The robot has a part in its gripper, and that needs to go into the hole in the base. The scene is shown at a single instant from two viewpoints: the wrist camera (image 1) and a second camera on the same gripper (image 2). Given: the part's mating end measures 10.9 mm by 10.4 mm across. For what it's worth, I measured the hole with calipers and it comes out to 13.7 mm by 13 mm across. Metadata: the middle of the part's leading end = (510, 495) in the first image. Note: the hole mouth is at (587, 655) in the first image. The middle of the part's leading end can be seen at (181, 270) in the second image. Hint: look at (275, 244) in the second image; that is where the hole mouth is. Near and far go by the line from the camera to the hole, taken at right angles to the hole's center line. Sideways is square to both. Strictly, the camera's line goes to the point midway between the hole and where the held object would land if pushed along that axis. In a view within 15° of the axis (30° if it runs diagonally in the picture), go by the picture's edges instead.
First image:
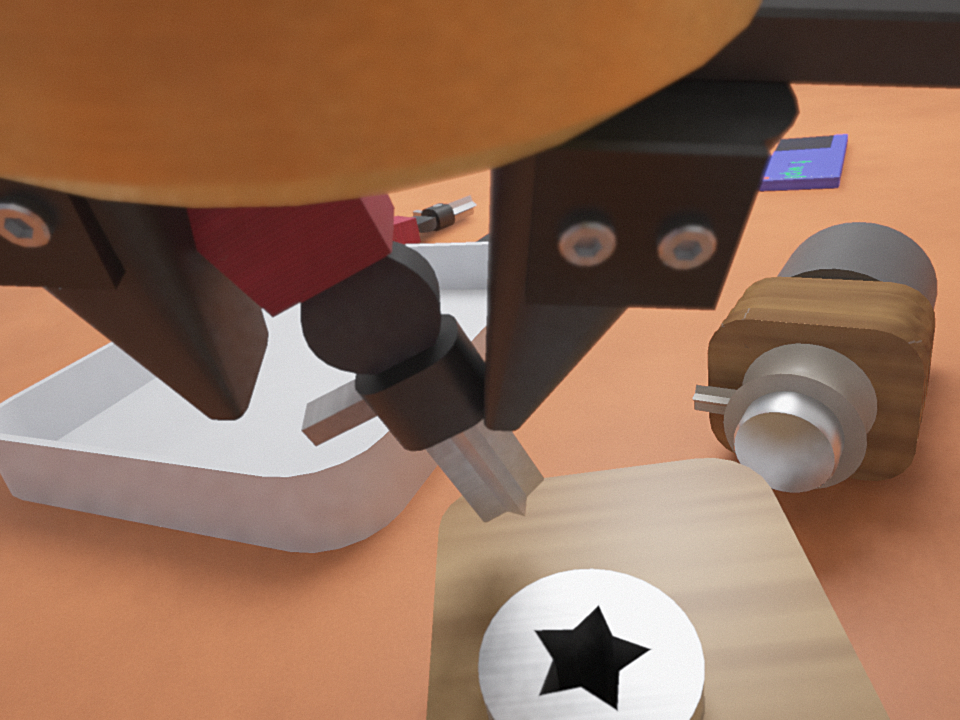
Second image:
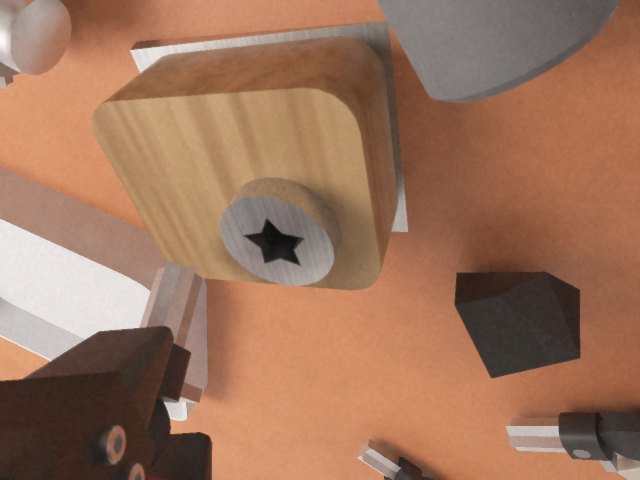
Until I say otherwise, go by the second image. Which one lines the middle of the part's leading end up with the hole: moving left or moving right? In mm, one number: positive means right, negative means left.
15

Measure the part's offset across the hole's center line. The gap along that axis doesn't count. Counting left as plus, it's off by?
15 mm

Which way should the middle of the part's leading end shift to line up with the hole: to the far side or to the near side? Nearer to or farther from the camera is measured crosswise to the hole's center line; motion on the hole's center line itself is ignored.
near side

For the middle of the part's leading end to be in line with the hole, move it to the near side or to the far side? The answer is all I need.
near side

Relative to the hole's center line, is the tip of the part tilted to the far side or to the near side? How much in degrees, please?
13° to the near side

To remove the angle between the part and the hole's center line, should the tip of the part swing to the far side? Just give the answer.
yes

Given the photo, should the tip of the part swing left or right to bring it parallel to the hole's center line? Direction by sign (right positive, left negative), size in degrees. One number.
15

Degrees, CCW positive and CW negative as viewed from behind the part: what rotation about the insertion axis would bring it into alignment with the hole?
-3°

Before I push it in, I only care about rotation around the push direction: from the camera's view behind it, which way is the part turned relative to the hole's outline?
Counterclockwise
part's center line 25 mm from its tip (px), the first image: (423, 377)
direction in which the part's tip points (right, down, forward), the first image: [0.48, 0.71, 0.51]
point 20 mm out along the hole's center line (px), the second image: (239, 317)
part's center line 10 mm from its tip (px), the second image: (169, 309)
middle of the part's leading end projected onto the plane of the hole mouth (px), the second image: (186, 262)
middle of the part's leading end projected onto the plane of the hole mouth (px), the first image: (513, 507)

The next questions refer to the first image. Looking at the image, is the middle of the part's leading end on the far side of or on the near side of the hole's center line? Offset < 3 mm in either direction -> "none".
far side

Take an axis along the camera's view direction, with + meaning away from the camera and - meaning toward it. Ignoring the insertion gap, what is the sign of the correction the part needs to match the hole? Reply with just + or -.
-
